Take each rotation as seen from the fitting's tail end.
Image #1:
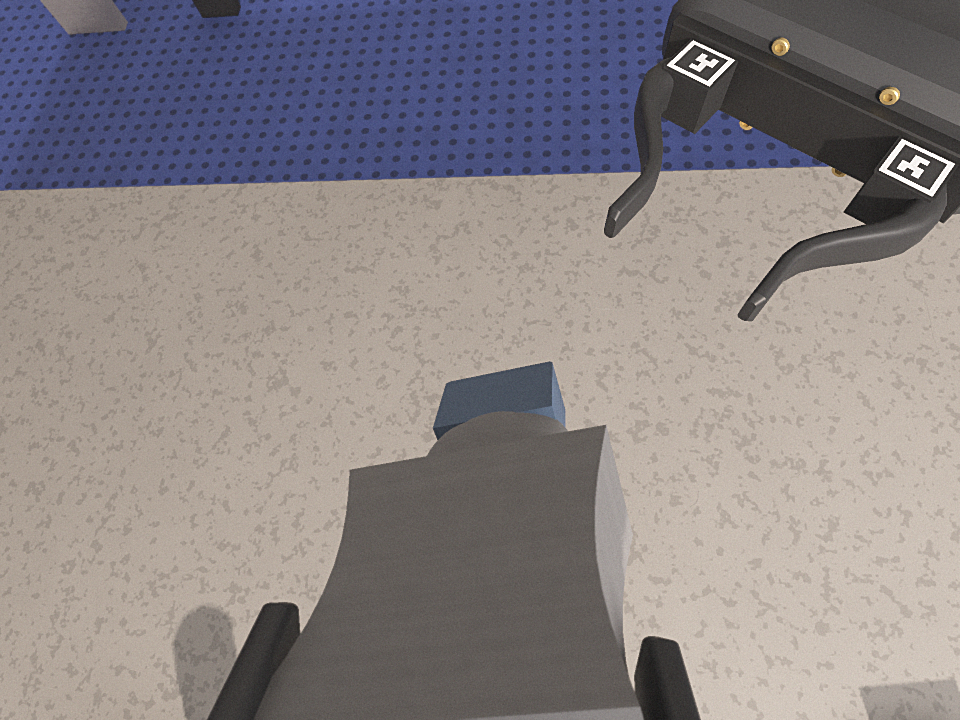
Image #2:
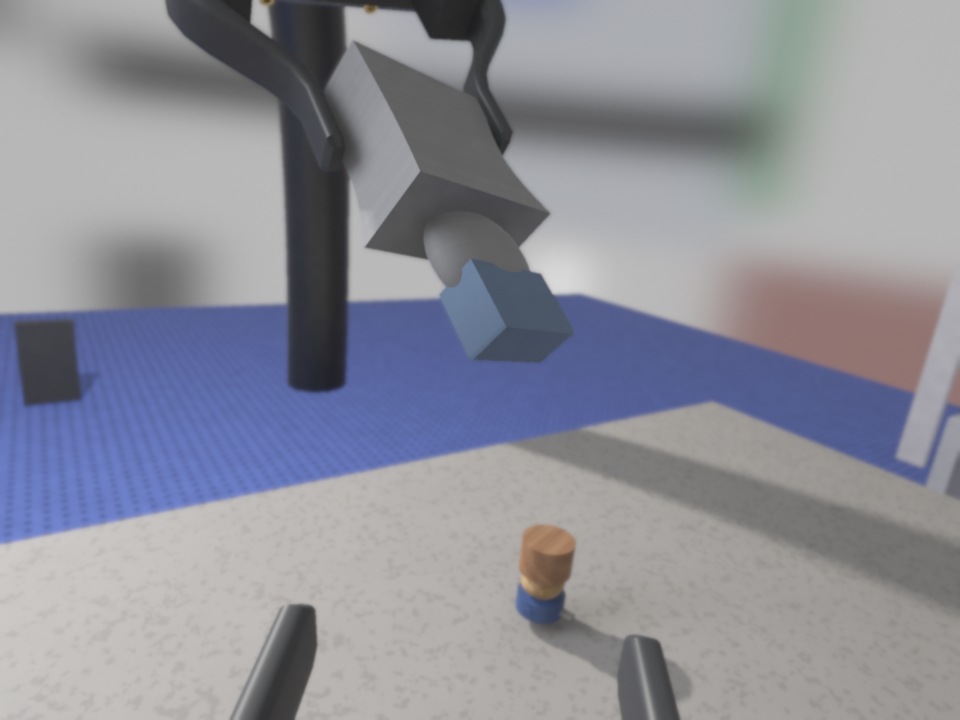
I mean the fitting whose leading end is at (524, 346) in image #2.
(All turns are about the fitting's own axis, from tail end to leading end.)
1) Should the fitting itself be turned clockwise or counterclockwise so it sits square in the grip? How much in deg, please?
Clockwise, 20°

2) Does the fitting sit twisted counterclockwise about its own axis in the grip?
Yes

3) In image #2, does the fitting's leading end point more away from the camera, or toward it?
Toward
